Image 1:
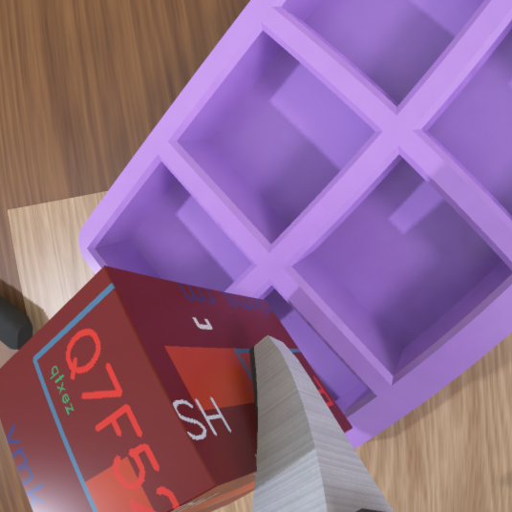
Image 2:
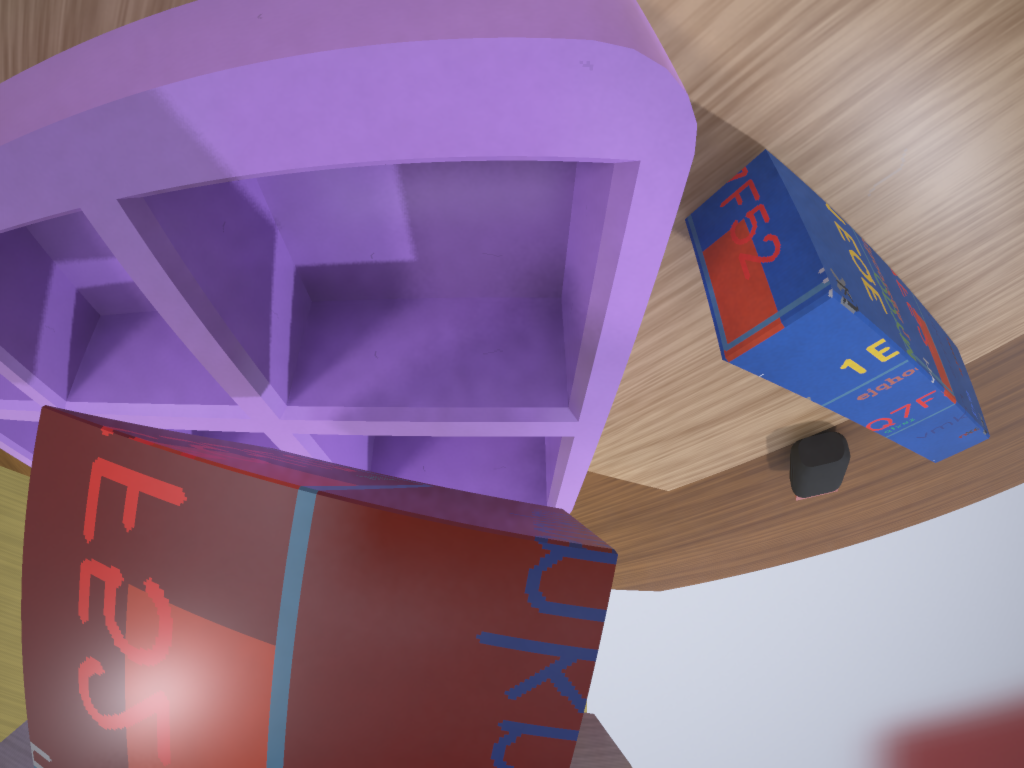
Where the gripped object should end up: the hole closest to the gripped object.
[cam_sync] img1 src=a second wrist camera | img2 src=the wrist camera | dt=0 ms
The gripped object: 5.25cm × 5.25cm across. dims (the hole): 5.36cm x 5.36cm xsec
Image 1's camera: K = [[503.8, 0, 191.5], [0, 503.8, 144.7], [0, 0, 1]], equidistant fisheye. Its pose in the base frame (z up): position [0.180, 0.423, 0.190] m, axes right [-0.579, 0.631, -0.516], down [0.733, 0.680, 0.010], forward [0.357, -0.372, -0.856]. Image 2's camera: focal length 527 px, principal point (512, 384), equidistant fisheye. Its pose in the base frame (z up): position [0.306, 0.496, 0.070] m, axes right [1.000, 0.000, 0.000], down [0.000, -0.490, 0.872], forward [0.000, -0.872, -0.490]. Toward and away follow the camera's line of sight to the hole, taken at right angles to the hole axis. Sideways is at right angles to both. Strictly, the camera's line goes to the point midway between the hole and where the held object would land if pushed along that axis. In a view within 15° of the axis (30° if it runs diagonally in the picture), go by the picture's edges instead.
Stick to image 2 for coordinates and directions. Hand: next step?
Tilt the gripped object's rear end 5° right and 21° toward the camera, pivoting on its leading end. Move the gripped object 1.5 mm right. Then guide it straight in.
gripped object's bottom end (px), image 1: (248, 405)
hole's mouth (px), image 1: (269, 381)
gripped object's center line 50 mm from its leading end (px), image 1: (153, 419)
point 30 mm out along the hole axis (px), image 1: (233, 418)
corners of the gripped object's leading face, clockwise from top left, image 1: (163, 382), (266, 300), (353, 427), (229, 503)
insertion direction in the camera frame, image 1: [0.52, -0.01, 0.86]
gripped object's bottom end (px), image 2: (360, 478)
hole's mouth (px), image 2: (391, 332)
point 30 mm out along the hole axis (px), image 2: (366, 551)
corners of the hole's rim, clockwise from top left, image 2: (135, 208), (617, 175), (568, 417), (285, 415)
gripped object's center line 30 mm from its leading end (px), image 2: (325, 703)
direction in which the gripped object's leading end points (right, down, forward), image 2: [0.18, -0.97, 0.17]
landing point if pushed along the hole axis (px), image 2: (380, 330)
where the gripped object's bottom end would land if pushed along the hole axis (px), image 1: (273, 380)
